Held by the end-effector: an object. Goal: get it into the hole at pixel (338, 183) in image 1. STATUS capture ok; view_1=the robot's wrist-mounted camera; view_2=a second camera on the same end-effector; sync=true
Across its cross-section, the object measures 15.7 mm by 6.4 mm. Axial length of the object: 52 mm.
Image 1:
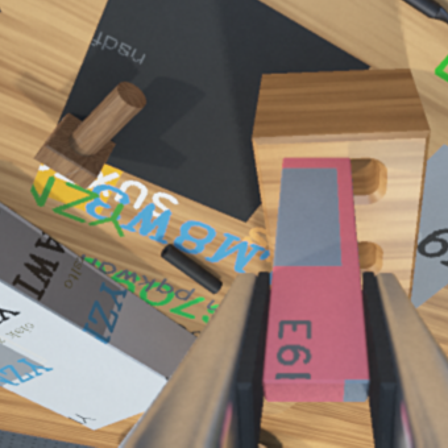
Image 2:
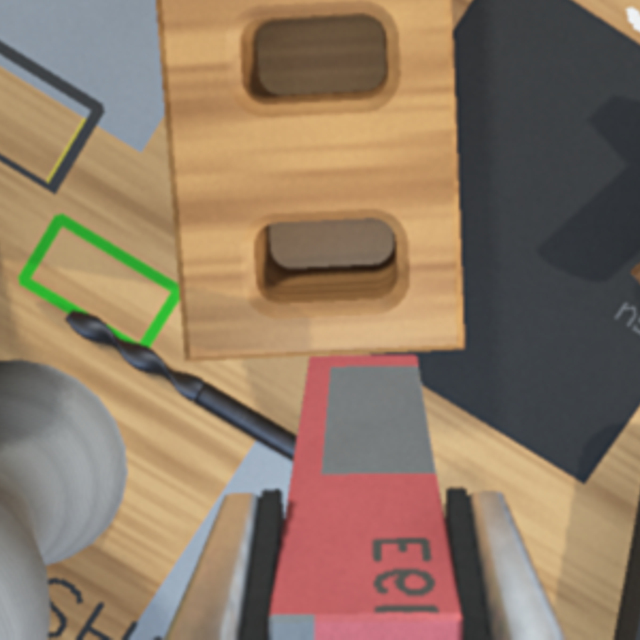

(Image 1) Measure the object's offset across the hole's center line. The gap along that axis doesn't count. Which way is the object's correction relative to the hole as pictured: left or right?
Right

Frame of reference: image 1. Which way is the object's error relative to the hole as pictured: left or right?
Left

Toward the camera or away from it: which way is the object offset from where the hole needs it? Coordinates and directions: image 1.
Toward

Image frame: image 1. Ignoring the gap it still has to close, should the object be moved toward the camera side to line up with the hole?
No

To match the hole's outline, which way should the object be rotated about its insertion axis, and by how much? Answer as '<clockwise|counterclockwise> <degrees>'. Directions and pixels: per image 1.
counterclockwise 3

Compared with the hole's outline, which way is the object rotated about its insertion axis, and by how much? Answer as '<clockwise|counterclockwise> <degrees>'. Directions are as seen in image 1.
clockwise 3

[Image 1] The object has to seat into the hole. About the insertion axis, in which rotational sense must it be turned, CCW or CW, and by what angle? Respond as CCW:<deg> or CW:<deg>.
CCW:3
